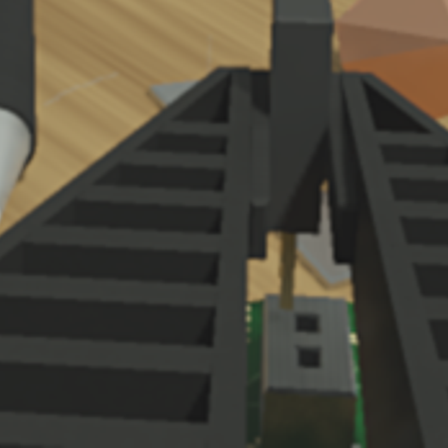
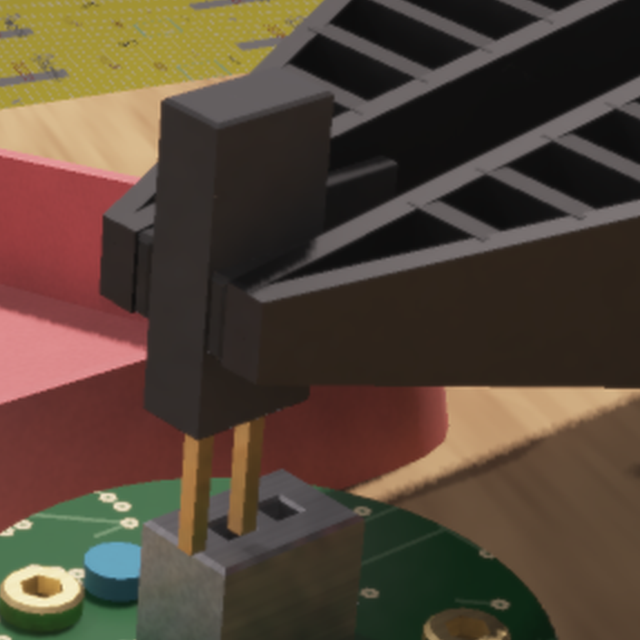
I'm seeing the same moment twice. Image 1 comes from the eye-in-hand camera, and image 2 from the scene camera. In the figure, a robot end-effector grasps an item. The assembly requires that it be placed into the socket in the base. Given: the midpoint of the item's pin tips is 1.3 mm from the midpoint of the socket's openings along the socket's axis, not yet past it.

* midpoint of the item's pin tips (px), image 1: (285, 289)
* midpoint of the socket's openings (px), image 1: (308, 339)
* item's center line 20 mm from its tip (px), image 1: (294, 137)
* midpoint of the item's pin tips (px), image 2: (217, 539)
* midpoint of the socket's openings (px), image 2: (254, 517)
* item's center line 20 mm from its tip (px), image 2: (233, 305)
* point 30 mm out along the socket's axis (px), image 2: (281, 167)
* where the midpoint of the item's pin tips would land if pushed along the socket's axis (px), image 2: (215, 554)
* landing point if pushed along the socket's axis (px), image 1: (284, 298)

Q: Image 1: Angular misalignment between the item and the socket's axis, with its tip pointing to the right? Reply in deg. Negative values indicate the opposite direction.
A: 0

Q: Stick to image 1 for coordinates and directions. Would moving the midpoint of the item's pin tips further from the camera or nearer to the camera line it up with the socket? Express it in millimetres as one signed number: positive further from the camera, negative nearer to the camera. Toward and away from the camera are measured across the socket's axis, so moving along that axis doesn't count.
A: -6.0
